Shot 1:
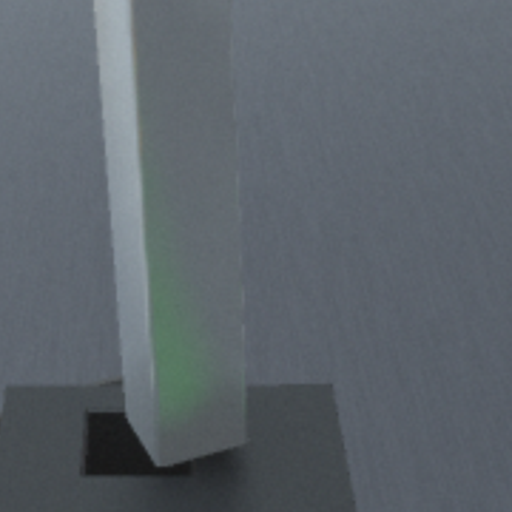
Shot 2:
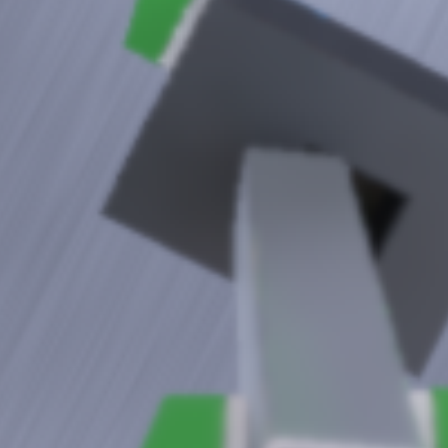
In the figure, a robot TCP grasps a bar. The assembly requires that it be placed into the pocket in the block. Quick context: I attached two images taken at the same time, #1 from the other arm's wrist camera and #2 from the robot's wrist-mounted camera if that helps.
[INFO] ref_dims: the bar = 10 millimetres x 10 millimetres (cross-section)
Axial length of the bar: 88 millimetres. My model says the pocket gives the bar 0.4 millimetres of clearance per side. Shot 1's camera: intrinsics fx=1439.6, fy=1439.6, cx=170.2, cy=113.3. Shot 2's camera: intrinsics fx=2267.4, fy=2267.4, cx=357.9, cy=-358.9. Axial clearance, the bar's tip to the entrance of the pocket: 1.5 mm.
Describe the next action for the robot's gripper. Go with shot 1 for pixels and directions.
Tilt the bar's tail end 3 degrees to the right, pivoting on its leading end. Turn it 21 degrees clockwise, as seen from its tail end. Shift the bar 5 mm to the left. Then push it straight in.
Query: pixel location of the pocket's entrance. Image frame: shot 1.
(139, 440)
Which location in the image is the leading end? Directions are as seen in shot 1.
(186, 427)
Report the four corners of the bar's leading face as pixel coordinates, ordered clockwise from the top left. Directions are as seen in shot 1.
(124, 414), (212, 390), (250, 442), (158, 468)
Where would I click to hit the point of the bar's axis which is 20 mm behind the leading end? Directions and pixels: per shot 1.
(176, 258)
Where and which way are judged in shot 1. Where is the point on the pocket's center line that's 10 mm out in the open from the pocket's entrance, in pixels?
(138, 358)
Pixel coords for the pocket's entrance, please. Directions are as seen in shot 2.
(333, 221)
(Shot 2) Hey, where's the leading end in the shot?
(289, 203)
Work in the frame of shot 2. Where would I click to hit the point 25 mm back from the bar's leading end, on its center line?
(299, 266)
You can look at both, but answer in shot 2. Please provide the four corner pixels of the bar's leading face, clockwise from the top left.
(244, 147), (345, 157), (333, 258), (233, 248)
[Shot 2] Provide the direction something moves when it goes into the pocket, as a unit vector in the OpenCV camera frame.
[-0.02, 0.05, 1.00]
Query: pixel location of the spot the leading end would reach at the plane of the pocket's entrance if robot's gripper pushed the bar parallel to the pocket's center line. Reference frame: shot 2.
(289, 200)
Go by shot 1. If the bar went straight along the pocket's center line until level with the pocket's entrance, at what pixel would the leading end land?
(186, 439)
